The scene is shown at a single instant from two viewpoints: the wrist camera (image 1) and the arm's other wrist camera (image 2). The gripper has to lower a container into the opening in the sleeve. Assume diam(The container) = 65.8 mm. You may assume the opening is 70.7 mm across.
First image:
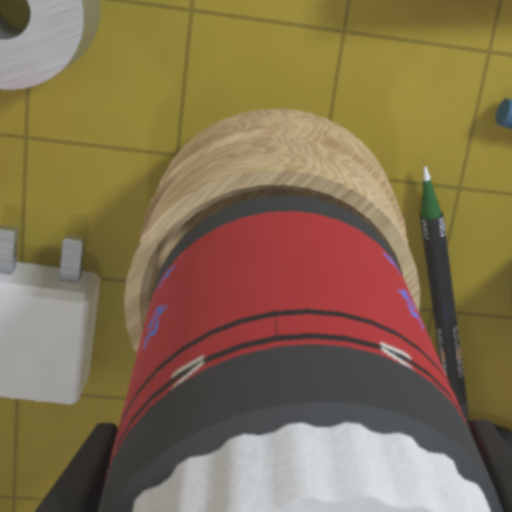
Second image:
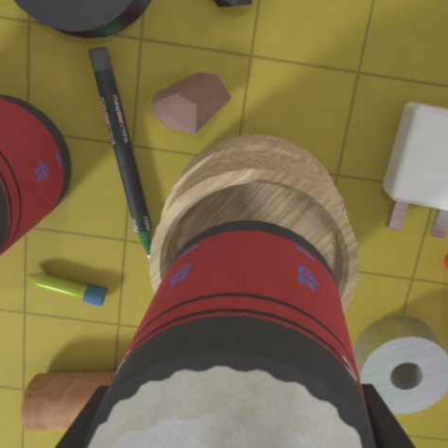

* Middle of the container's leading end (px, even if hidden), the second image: (249, 299)
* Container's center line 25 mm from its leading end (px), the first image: (285, 371)
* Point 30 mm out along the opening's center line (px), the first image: (273, 380)
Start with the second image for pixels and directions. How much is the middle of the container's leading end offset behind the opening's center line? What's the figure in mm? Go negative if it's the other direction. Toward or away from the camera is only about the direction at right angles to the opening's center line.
+6.9
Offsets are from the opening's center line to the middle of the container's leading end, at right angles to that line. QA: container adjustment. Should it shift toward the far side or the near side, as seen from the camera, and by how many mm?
Near side, 6.9 mm
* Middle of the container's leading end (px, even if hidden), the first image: (279, 306)
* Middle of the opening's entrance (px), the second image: (254, 269)
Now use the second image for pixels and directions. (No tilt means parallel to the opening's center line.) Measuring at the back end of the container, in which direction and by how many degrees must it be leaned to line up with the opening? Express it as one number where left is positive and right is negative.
-3°
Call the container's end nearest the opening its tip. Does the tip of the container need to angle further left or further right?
Further left
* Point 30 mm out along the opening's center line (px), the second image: (254, 314)
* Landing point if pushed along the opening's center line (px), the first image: (279, 286)
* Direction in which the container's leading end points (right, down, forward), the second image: [0.05, -0.25, 0.97]
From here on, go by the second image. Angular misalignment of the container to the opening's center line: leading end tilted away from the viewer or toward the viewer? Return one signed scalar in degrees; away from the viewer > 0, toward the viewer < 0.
+1
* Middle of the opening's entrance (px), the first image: (274, 308)
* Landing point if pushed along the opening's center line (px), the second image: (250, 285)
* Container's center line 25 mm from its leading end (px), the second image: (245, 342)
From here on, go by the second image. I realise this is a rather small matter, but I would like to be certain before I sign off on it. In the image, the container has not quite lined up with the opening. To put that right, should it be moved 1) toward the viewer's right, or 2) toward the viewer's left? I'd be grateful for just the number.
1
